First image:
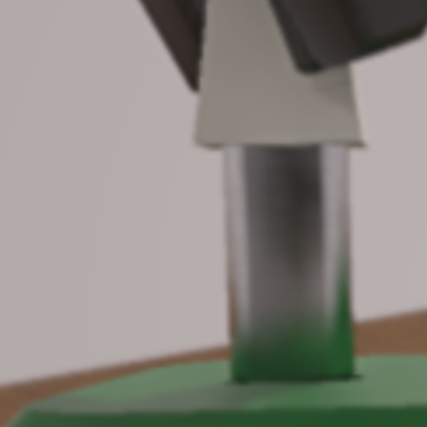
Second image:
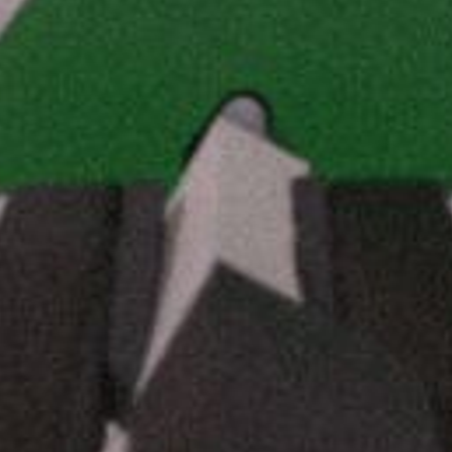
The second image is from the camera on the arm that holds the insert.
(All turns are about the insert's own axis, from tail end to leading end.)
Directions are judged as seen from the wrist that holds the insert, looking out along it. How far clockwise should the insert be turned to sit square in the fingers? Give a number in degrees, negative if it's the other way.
-30
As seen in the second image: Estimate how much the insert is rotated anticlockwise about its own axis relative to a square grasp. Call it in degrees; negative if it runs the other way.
-30
